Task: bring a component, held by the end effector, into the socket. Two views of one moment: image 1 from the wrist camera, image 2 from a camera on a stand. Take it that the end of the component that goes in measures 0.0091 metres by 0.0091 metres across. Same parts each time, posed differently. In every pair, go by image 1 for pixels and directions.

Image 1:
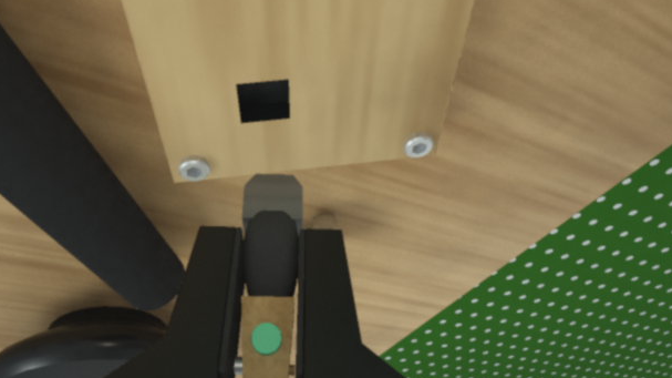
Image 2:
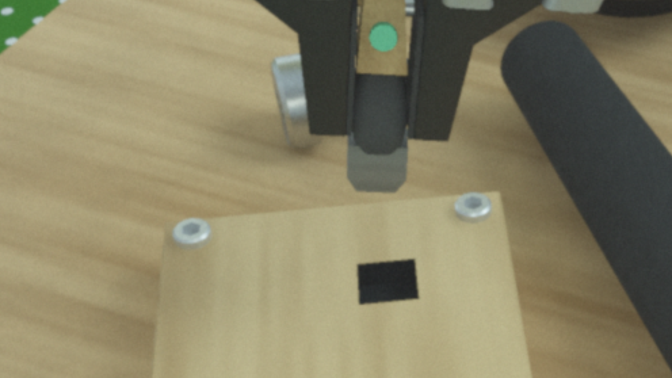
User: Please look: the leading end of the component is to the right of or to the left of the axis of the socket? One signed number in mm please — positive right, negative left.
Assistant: 0
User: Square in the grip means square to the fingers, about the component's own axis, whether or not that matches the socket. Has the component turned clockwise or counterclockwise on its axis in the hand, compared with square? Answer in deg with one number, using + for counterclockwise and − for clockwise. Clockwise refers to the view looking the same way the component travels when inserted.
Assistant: -1
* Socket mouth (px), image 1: (264, 102)
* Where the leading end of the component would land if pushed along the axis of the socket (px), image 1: (261, 85)

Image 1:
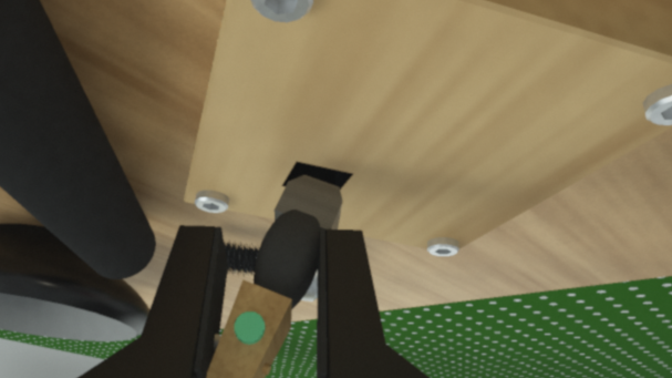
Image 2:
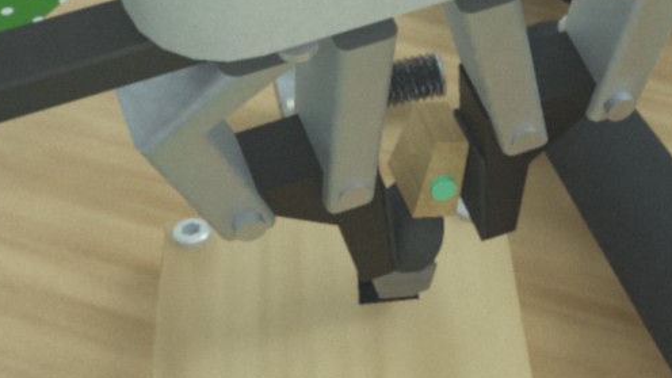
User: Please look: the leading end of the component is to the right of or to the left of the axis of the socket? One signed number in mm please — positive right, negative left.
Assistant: 1
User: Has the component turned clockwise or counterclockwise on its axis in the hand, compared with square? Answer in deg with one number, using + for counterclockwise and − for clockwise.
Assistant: -1
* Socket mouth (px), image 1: (316, 180)
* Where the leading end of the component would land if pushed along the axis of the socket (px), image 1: (323, 164)

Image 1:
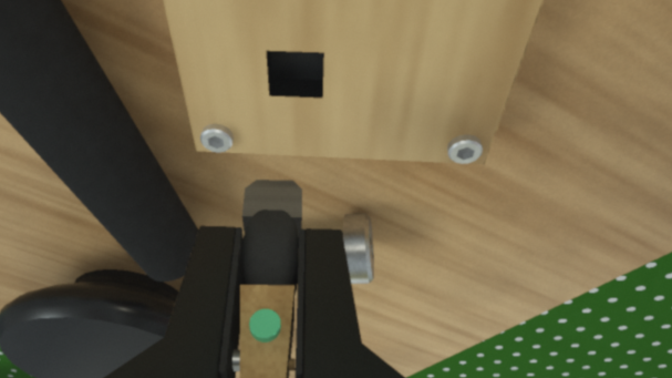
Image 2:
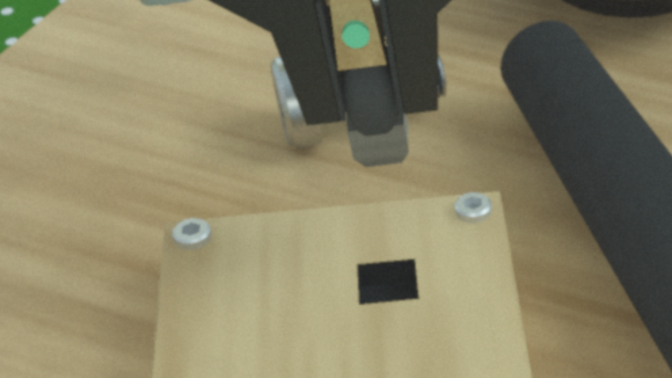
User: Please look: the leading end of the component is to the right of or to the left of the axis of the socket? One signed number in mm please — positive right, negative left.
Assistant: -1
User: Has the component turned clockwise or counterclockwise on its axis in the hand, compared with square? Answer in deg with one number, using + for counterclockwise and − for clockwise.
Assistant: 0
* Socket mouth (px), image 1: (295, 75)
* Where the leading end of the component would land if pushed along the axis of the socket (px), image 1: (286, 105)

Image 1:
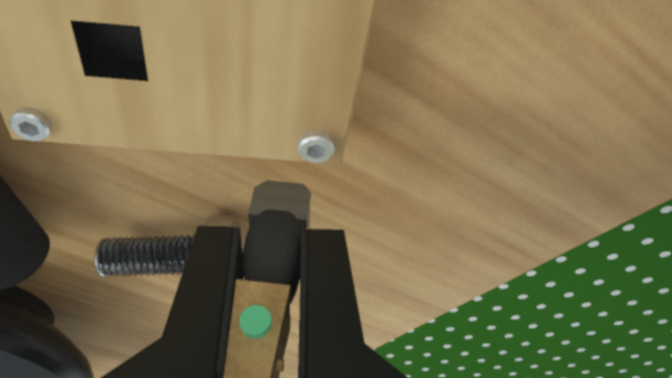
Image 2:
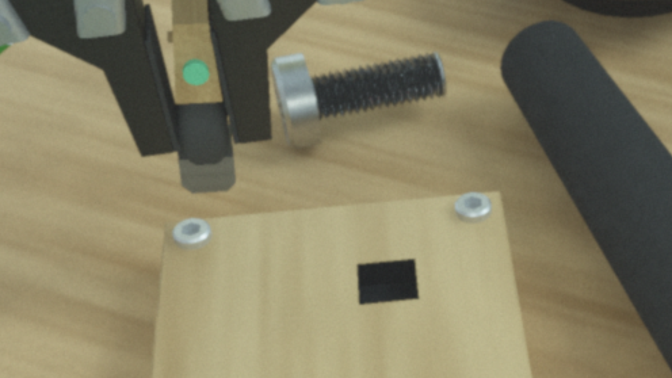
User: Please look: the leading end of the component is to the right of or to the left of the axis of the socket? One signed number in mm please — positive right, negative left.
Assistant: 32
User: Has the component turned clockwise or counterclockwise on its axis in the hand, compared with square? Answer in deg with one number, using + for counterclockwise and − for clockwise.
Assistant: 0
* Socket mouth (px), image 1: (111, 52)
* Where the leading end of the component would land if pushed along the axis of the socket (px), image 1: (288, 144)

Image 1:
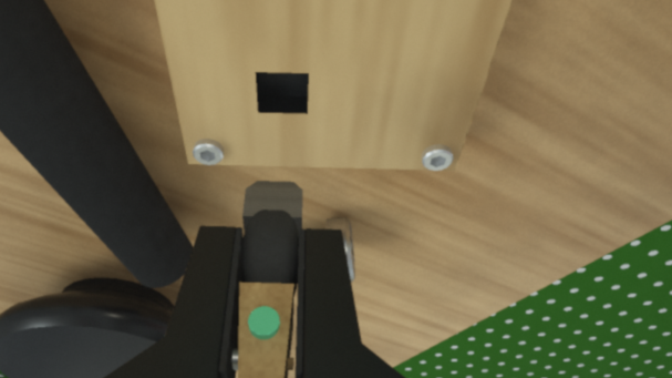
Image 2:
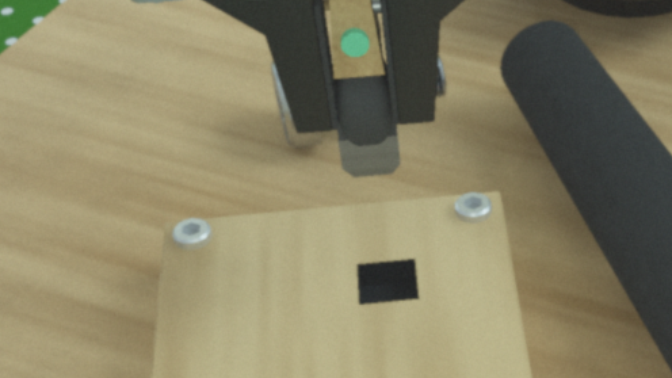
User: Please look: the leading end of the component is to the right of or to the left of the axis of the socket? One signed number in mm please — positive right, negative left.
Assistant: 0
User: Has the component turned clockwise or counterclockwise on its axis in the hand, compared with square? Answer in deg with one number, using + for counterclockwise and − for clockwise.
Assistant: 0
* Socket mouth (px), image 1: (282, 93)
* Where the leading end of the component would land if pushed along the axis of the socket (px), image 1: (282, 93)

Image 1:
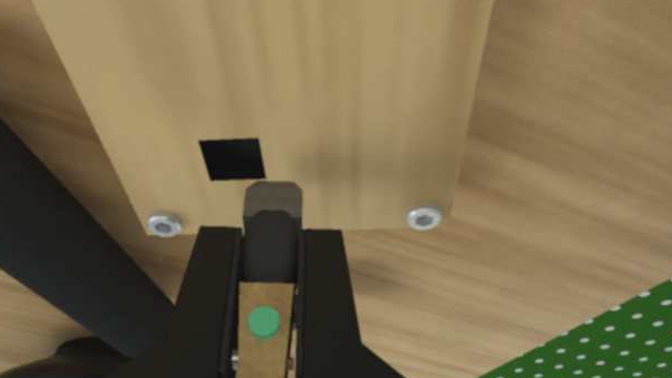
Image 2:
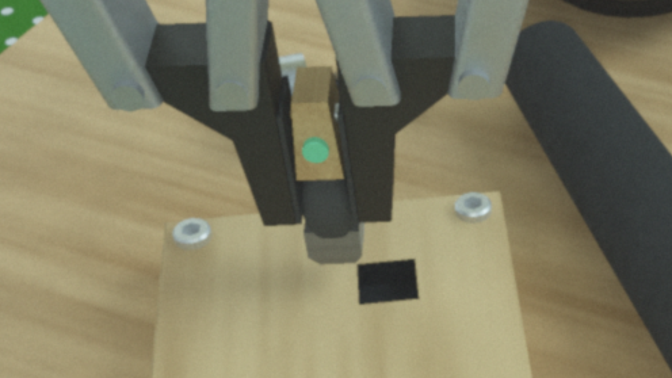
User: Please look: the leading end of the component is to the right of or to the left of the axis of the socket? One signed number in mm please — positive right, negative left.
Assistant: 8
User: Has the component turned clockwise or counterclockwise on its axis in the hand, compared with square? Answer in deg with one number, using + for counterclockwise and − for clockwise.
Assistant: 0
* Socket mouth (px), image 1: (233, 160)
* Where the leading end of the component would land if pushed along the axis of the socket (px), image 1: (277, 165)
